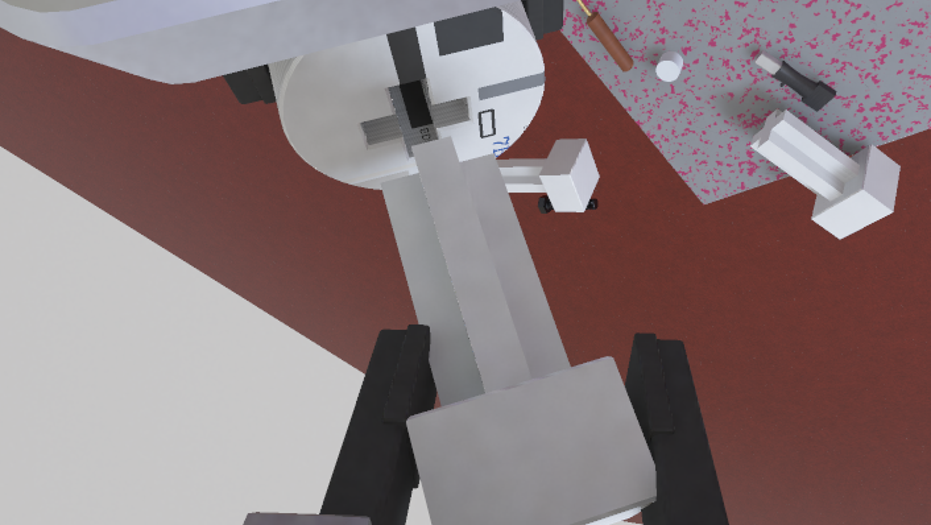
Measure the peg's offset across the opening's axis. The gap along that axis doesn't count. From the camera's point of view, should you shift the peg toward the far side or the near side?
The far side
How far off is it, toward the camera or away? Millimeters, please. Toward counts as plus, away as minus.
+6.3 mm
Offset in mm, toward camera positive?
6.3 mm
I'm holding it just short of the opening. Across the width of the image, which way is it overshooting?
To the right.
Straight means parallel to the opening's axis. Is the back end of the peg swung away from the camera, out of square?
No
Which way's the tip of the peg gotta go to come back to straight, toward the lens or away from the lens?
Toward
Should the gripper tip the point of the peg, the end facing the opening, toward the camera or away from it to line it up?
Toward the camera
